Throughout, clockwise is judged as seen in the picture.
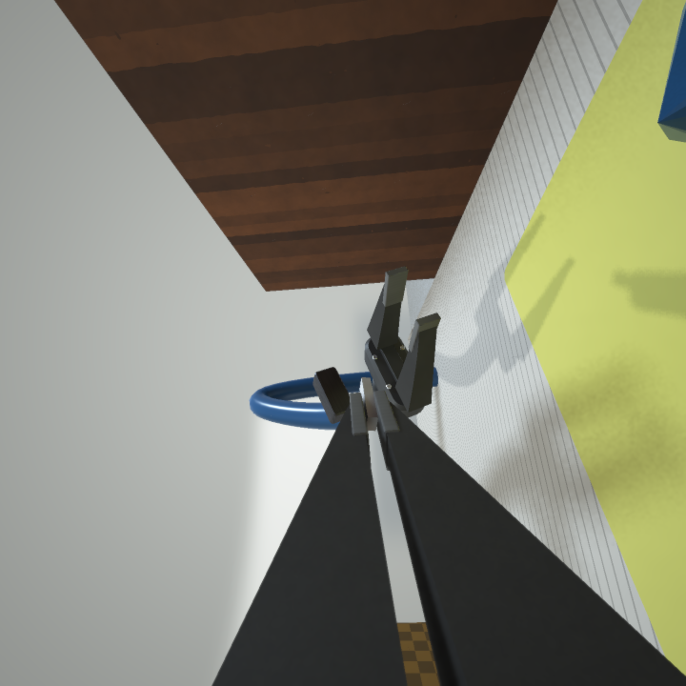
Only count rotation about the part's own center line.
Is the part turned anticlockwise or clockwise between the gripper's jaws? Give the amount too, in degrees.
11° clockwise

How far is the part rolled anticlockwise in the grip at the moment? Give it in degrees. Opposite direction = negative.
-11
